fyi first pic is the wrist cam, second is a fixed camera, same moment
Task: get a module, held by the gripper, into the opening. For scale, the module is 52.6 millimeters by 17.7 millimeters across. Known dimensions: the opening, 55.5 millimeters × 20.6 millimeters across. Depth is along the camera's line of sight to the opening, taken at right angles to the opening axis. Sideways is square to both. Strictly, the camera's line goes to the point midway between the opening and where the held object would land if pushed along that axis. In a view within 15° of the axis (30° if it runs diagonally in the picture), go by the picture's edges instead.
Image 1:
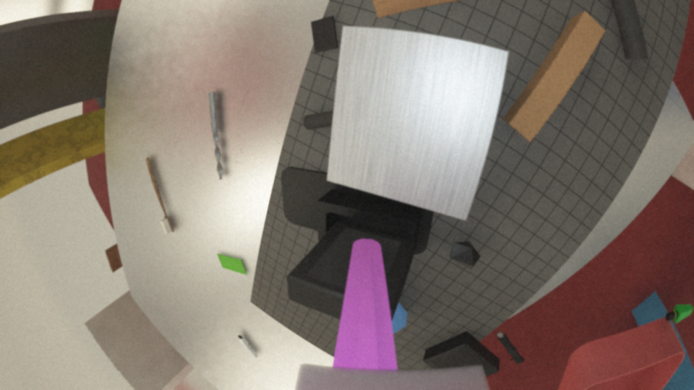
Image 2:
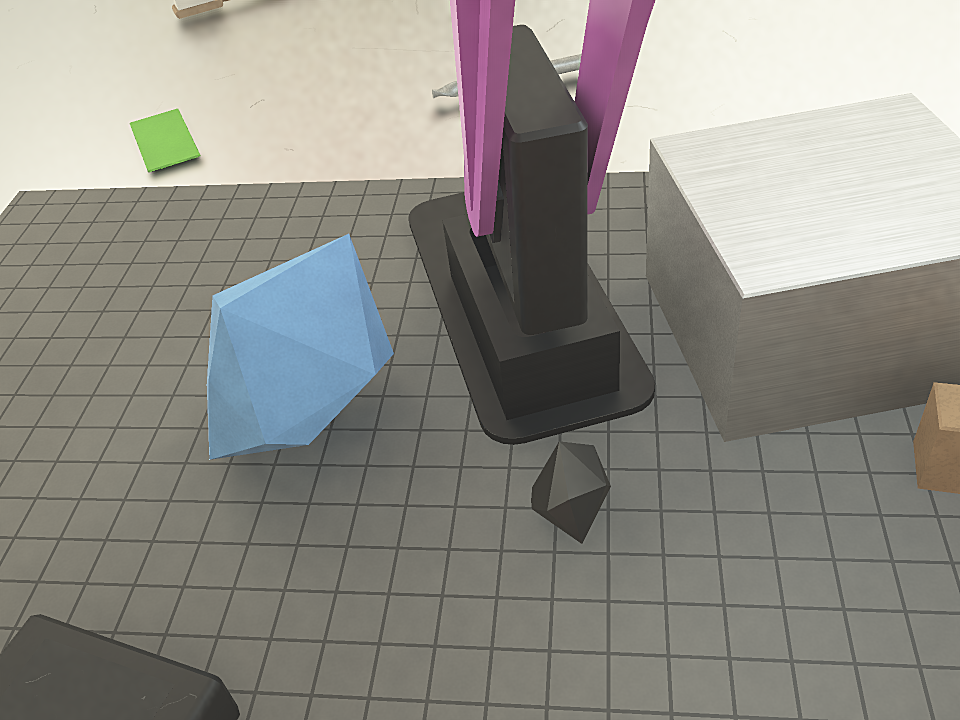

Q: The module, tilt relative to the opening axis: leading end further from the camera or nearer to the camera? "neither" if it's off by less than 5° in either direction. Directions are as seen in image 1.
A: neither
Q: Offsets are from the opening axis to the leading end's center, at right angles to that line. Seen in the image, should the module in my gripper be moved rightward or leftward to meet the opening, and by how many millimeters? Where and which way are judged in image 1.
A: Leftward, 8.8 mm
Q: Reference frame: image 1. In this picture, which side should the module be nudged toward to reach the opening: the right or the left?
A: It should be nudged toward the left.
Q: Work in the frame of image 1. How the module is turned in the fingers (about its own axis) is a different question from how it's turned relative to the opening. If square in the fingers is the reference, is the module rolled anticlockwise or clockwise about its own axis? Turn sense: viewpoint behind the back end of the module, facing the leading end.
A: Clockwise
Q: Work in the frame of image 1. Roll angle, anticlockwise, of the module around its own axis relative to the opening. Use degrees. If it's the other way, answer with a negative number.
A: -2
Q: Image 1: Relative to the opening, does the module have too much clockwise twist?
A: Yes.
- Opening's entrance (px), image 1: (363,233)
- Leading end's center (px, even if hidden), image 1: (373,242)
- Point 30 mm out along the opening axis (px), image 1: (344,259)
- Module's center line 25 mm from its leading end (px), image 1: (360,265)
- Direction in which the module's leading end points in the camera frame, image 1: [0.38, -0.36, 0.85]
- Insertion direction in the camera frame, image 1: [0.40, -0.37, 0.84]
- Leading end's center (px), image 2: (531,271)
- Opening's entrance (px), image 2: (523,270)
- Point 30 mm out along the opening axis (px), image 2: (516,183)
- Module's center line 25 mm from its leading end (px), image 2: (527,197)
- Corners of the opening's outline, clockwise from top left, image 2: (466,226), (529,211), (589,321), (516,340)
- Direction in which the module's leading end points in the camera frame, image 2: [0.08, 0.70, 0.71]
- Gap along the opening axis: 6.9 mm
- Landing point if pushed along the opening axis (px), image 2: (532,290)
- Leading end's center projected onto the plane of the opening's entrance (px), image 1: (377,236)
